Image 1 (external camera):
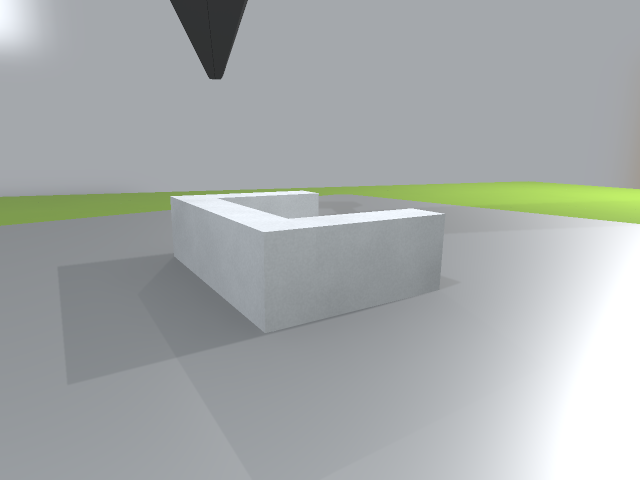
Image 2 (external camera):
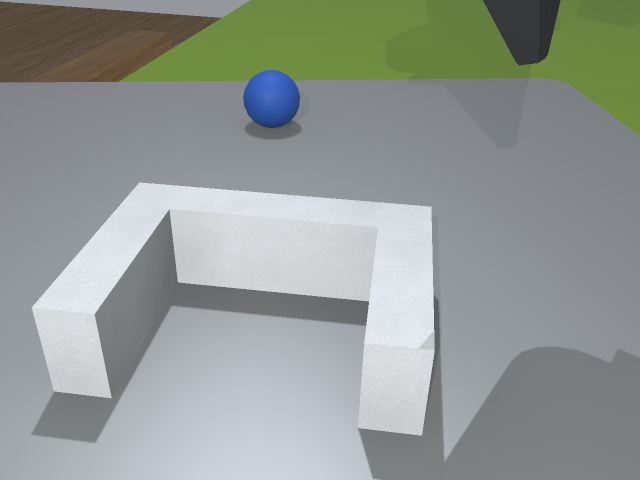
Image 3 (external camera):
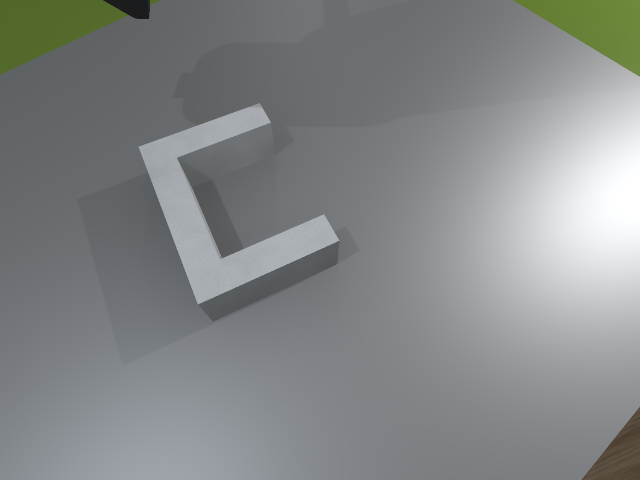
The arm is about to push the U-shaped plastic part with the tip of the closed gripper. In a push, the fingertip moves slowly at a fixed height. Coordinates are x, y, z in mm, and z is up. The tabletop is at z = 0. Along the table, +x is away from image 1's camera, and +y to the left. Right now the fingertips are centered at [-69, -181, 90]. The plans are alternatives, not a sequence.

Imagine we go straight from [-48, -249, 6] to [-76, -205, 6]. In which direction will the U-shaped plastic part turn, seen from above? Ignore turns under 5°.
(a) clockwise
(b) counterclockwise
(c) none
b

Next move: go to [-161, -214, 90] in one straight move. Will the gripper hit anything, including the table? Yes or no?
No

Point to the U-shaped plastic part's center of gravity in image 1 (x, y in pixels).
[271, 240]
